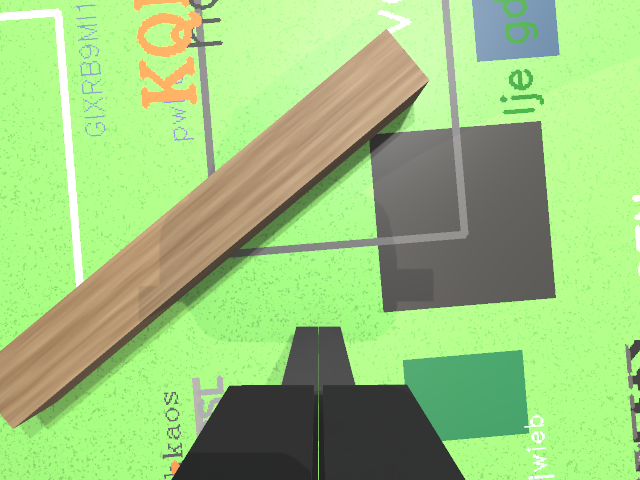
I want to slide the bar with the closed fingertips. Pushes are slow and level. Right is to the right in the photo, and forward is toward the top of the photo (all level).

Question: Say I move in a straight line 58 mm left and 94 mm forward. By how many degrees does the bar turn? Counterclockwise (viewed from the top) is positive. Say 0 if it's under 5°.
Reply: 28
